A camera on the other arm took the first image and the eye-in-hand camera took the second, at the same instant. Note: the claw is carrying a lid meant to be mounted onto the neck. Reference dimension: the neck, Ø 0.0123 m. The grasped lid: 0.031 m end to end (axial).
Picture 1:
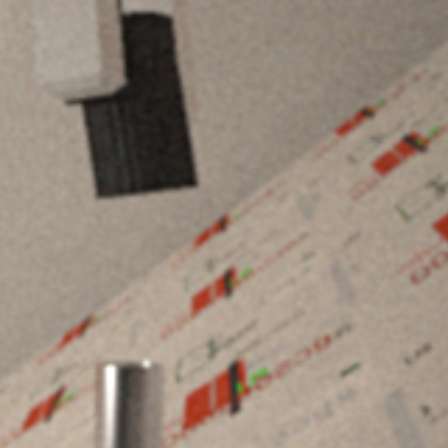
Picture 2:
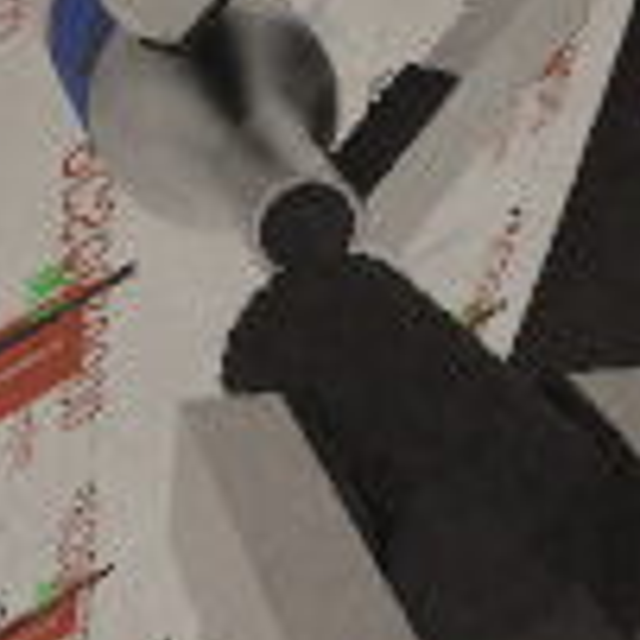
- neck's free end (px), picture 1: (130, 363)
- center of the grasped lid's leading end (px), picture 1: (147, 193)
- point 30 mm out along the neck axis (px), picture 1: (127, 188)
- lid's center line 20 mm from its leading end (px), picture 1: (129, 83)
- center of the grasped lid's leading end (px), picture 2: (322, 352)
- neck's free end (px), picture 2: (307, 229)
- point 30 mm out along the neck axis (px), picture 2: (399, 353)
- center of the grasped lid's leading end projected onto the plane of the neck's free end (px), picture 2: (240, 227)
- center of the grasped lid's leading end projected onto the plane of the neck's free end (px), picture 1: (150, 362)
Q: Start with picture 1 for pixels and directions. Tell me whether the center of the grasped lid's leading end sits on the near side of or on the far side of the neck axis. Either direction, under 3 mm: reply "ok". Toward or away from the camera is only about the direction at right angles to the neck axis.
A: far side
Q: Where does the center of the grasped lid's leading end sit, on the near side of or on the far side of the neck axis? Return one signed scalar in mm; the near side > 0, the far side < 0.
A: -6.0
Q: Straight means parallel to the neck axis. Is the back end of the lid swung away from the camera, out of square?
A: No
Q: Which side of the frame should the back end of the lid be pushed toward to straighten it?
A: Right
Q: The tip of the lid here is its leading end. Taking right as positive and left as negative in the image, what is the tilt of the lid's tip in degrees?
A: 6°
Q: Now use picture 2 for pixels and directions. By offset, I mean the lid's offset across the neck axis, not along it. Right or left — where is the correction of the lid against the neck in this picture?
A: Right
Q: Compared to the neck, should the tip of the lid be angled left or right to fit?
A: Right.
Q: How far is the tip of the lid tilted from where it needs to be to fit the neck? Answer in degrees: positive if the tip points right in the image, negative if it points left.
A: -10°
